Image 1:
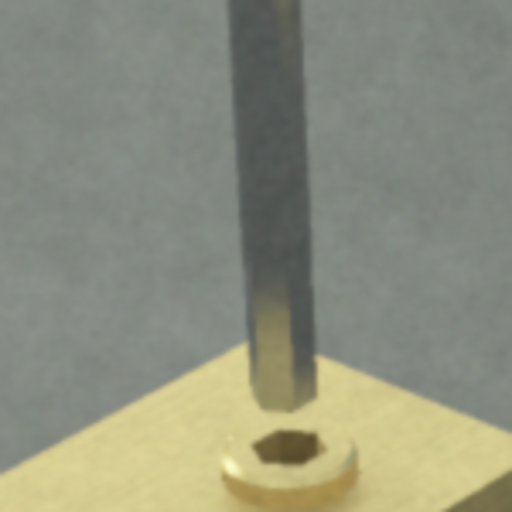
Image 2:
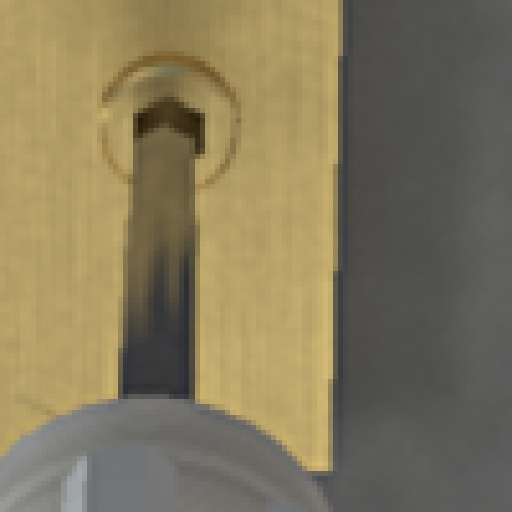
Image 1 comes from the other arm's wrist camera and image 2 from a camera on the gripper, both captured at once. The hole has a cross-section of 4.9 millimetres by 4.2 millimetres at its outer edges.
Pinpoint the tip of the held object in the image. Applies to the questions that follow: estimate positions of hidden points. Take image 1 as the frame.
(284, 398)

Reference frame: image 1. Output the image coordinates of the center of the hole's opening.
(289, 447)

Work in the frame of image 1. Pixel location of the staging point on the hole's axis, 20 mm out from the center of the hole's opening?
(274, 147)

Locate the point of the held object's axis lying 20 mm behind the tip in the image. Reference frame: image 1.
(268, 93)

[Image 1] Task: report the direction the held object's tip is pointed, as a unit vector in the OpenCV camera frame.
[0.06, 0.83, 0.56]

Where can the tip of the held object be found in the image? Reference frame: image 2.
(164, 156)

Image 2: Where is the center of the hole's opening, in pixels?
(168, 133)

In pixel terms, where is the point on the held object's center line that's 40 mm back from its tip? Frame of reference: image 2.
(153, 482)

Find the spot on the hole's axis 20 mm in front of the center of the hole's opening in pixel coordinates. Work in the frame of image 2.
(164, 281)

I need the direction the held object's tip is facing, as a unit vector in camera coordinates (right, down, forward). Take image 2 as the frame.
[0.00, -0.62, 0.78]

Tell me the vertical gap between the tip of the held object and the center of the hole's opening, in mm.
3.3 mm

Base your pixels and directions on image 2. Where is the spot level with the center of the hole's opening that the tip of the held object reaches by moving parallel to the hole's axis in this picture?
(165, 133)

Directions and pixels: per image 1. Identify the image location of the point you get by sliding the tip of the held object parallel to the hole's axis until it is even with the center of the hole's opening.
(286, 446)

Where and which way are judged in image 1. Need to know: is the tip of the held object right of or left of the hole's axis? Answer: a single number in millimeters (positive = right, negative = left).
-0.2

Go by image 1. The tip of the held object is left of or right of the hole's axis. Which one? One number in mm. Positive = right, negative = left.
-0.2
